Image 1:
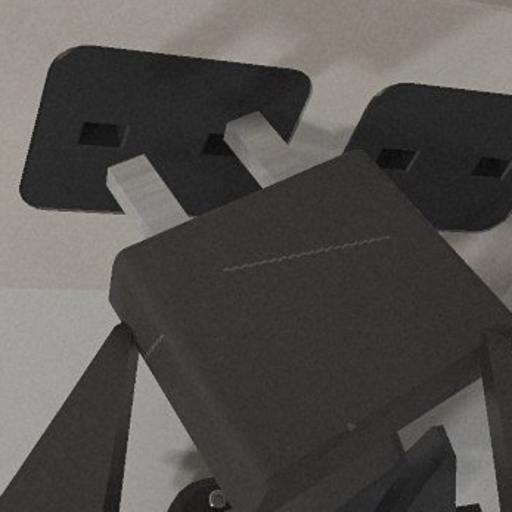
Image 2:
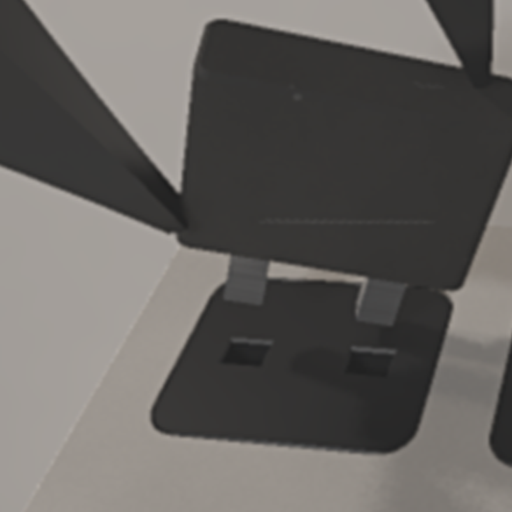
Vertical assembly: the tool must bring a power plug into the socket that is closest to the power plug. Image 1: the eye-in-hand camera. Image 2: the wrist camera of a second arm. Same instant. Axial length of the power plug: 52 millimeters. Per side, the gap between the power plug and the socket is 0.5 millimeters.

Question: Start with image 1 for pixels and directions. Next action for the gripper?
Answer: Tilt the power plug's tail end 18° left and 12° to the near side, pivoting on its tip. Twist it 12° clockwise, as seen from its tail end. Move the power plug 2.7 mm left and 4.9 mm to the far side. Then guide it straight in.
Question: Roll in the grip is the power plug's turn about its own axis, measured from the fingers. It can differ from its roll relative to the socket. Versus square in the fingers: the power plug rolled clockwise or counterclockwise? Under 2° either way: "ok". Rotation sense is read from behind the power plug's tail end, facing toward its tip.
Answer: clockwise
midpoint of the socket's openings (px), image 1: (165, 141)
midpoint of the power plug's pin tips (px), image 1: (183, 144)
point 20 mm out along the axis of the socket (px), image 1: (188, 230)
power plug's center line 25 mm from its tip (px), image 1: (272, 262)
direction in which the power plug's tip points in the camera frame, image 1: [-0.53, -0.63, 0.57]
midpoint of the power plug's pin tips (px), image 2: (309, 305)
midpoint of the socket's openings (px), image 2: (306, 356)
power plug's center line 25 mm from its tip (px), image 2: (334, 206)
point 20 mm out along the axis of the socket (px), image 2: (280, 271)
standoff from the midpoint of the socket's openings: 6.7 mm
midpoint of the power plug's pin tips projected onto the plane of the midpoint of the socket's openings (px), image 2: (317, 332)
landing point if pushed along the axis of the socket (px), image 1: (175, 117)
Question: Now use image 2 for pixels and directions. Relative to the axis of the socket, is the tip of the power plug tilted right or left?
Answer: left
